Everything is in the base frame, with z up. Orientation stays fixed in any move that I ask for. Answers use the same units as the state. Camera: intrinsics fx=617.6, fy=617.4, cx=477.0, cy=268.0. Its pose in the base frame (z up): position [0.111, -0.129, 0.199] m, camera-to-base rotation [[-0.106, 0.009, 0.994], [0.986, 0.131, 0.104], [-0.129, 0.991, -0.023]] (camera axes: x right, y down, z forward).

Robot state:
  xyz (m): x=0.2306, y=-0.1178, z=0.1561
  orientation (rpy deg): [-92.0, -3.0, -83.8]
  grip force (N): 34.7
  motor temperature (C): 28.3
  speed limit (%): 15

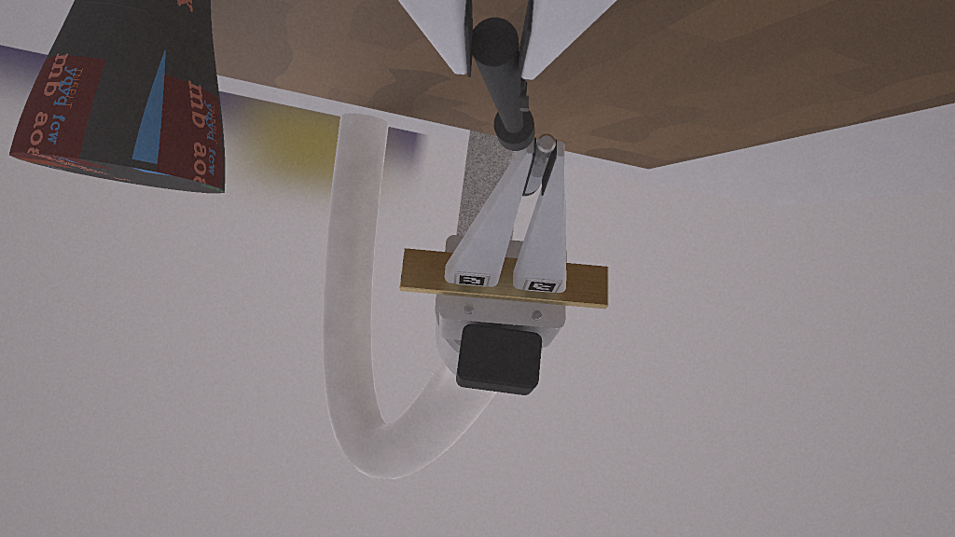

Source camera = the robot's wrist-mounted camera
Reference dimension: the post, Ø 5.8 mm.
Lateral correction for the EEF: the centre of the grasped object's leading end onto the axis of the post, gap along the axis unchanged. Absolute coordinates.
x=0.2296, y=-0.1081, z=0.1578
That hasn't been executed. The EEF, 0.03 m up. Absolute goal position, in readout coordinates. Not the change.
x=0.2306, y=-0.1178, z=0.1861
